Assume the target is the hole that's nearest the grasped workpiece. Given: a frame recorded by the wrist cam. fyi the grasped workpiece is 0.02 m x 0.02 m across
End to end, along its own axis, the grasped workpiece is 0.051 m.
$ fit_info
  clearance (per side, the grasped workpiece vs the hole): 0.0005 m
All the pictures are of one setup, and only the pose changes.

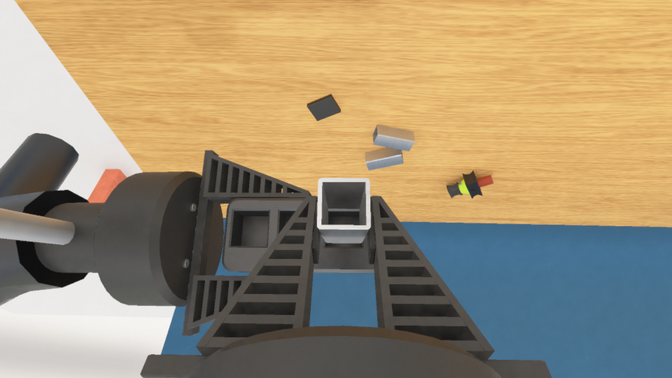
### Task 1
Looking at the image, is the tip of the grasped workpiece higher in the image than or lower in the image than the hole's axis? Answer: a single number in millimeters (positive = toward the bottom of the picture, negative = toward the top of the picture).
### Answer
0.0
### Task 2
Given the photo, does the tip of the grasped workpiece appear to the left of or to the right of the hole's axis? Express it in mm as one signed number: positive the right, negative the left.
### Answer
0.0

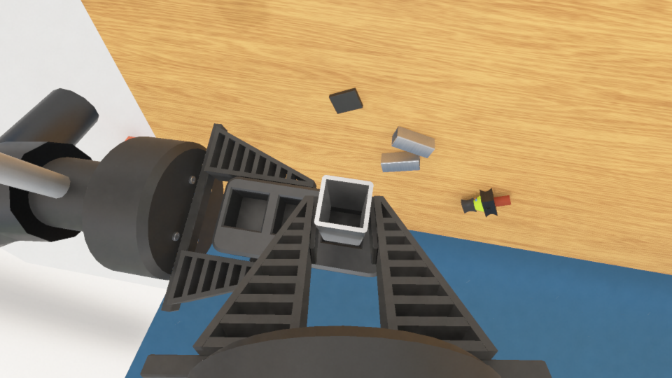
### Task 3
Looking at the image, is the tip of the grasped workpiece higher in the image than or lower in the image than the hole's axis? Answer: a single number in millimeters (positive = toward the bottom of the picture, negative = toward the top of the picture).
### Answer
0.1
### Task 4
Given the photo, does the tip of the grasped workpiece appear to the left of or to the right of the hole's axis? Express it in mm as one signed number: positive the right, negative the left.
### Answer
-0.1

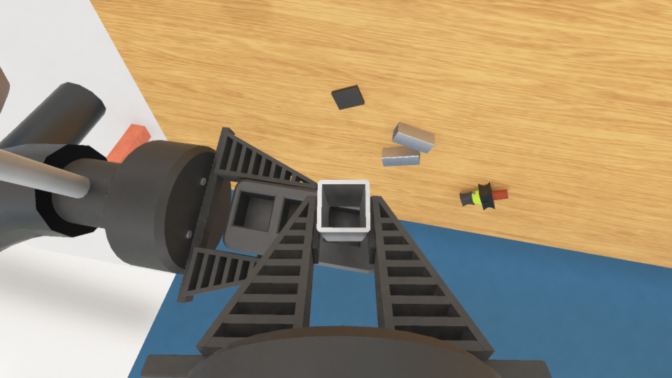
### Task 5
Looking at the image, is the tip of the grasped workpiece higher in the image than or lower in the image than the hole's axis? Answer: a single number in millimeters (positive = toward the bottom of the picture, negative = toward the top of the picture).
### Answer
0.2
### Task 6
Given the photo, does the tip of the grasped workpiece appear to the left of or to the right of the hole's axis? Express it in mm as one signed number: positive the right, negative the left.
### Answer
-0.2

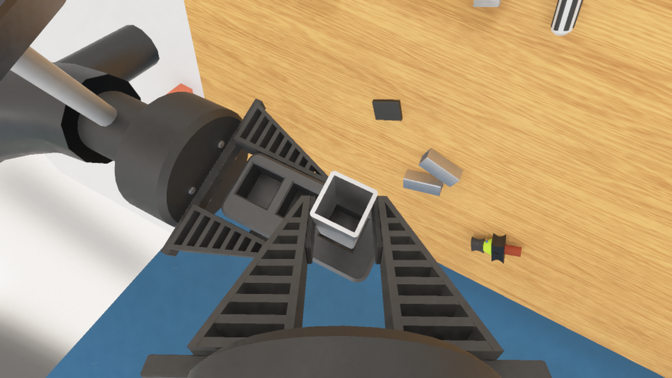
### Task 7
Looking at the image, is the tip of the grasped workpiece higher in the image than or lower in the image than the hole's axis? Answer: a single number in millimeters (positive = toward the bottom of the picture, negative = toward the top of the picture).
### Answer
0.4
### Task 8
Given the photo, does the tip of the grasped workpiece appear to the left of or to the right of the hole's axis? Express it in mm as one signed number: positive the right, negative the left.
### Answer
0.1

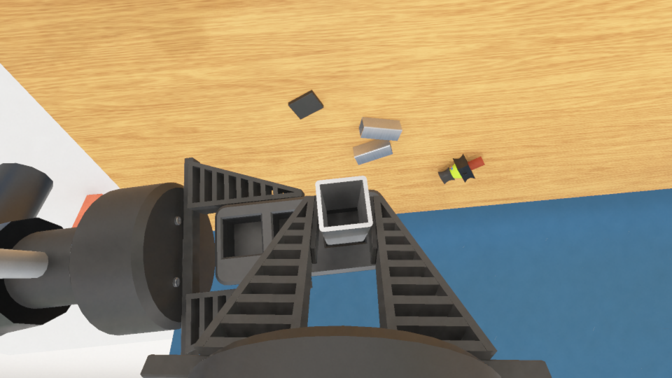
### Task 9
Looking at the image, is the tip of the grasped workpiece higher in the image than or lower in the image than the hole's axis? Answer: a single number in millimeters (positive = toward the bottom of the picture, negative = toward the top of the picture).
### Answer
0.1
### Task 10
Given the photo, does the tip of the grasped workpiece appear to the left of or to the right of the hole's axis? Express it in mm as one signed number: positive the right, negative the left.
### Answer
0.1
